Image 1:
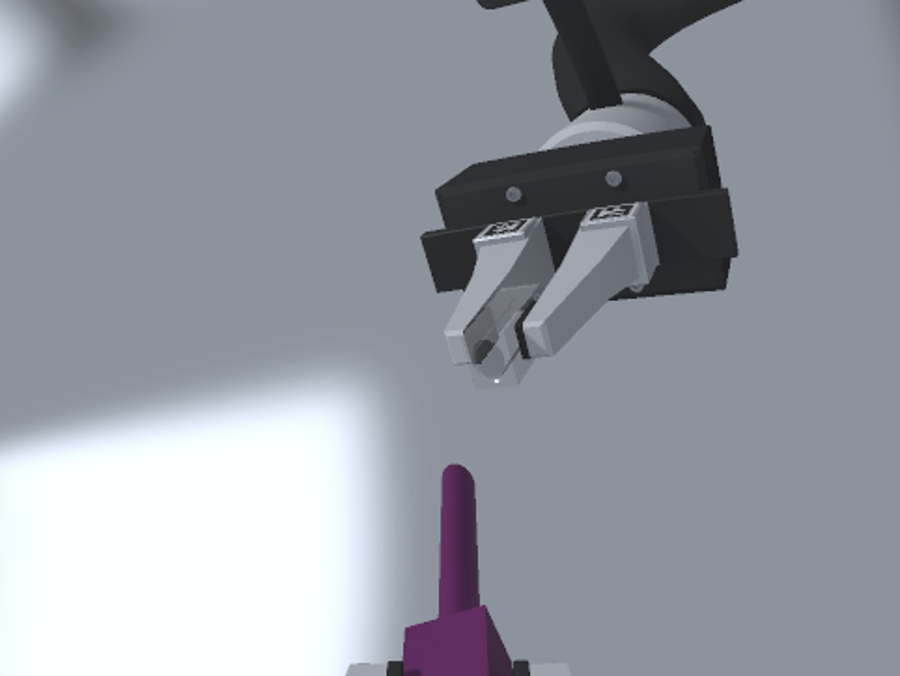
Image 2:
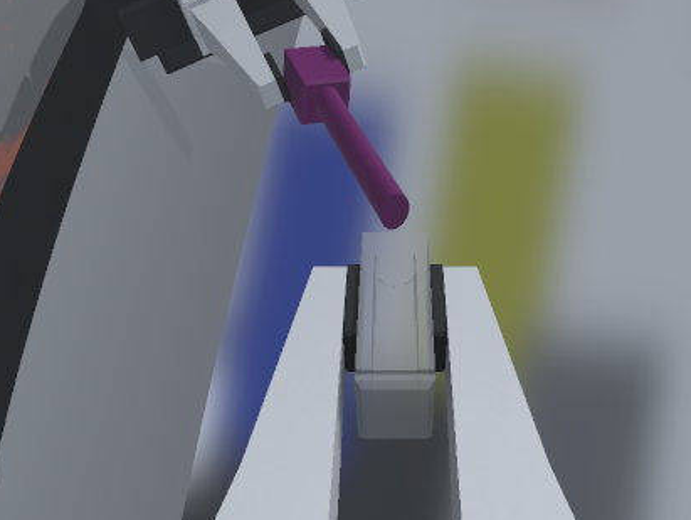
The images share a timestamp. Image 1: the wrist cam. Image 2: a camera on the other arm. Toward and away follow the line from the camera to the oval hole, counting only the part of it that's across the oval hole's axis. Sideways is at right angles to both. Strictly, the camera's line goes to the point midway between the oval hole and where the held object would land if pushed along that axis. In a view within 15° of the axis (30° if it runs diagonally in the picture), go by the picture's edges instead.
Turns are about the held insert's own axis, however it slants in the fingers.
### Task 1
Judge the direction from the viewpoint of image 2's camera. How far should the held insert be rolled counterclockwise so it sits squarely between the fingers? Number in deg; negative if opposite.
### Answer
20
